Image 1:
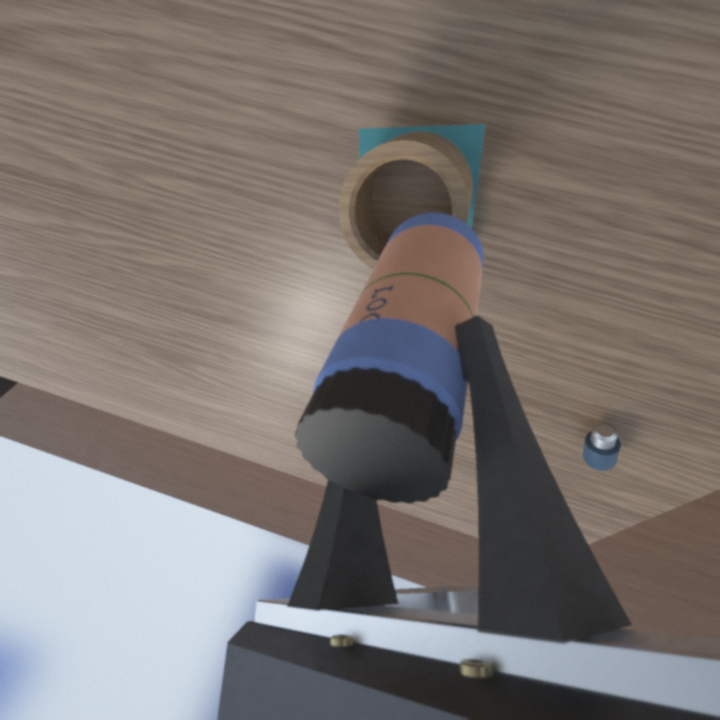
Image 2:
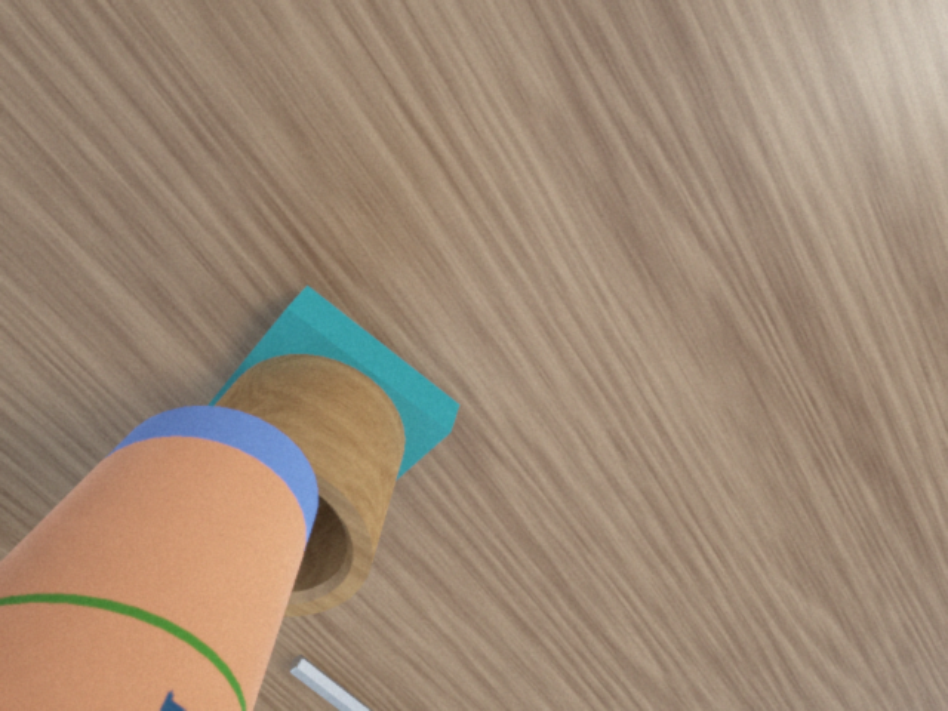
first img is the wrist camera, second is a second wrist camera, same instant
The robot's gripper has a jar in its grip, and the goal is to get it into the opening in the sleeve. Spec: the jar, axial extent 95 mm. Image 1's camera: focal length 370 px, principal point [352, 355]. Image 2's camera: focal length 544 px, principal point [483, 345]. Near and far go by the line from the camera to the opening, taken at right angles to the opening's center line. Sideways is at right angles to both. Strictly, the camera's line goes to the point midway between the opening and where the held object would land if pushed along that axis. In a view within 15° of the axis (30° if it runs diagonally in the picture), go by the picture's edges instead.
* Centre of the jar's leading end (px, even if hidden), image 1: [433, 258]
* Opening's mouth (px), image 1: [400, 215]
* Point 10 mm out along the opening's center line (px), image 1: [395, 222]
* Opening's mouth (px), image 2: [257, 540]
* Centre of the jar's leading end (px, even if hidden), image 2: [221, 485]
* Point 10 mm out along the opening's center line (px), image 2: [237, 578]
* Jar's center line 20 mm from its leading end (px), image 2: [175, 561]
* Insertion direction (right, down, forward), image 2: [0.05, -0.47, 0.88]
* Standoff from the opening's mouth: 5 mm
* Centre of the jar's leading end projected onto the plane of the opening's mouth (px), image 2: [233, 468]
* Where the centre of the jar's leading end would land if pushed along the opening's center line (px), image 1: [435, 253]

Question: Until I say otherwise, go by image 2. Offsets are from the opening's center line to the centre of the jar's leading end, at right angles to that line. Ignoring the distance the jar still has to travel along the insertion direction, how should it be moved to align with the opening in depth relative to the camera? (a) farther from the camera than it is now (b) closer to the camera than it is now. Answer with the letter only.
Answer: a

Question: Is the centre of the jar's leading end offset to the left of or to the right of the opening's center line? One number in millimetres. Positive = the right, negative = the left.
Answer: -12

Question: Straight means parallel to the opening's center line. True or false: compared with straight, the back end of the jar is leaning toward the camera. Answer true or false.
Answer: true

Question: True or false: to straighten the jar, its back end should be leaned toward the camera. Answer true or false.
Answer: false

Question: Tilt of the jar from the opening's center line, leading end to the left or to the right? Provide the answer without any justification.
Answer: Left
